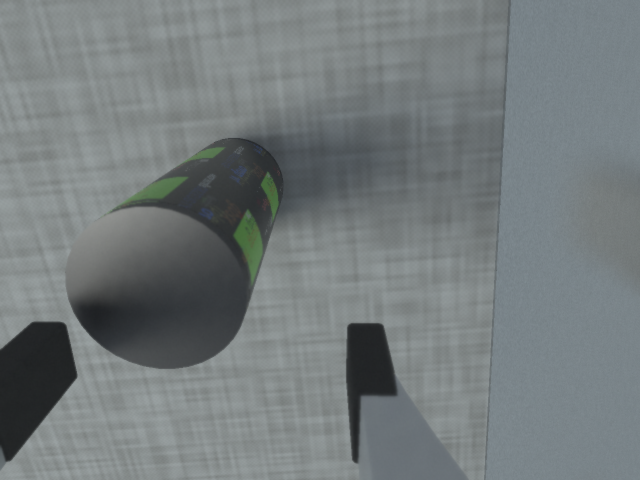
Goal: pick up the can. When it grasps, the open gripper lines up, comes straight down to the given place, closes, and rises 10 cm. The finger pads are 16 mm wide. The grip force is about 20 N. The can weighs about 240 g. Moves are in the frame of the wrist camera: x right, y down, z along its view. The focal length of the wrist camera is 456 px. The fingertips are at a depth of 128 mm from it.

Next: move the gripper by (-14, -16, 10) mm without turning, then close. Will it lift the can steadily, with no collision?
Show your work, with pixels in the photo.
Open fingertips: (43, 289) and (297, 290)
Their height above the table: 130 mm
Way in: clear.
The fingers overlap it by 4 mm from their tips.
Width at the pads: 52 mm
Once gripped, the pads press on it head-on.
Weight: about 240 g
Center of mass: (209, 221), 1 mm horizontally from the middle of where it's gripped
The pads can hold that.
Answer: Yes
